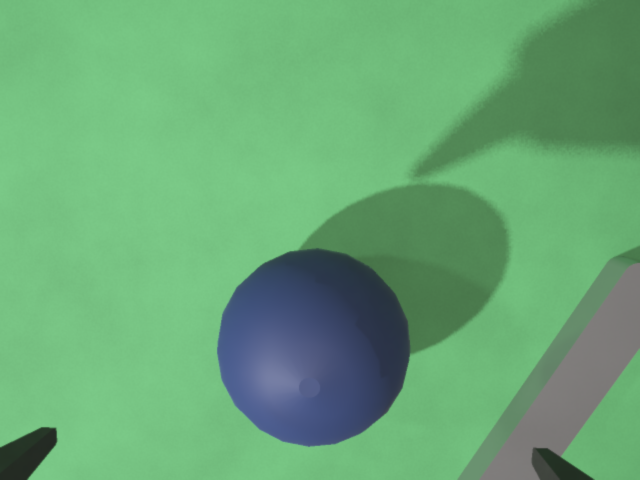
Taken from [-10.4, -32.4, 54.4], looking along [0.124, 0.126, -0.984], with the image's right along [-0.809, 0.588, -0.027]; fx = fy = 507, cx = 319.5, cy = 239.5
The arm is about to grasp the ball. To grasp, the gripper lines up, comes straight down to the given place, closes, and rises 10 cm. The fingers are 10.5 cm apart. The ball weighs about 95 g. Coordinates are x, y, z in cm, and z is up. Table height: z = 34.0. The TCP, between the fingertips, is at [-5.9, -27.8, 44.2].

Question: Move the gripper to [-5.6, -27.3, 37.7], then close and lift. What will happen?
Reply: It's held firmly, and lifts cleanly.

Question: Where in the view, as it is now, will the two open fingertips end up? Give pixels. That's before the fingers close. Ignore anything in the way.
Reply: [159, 348] and [460, 360]

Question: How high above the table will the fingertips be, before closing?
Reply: 3.7 cm
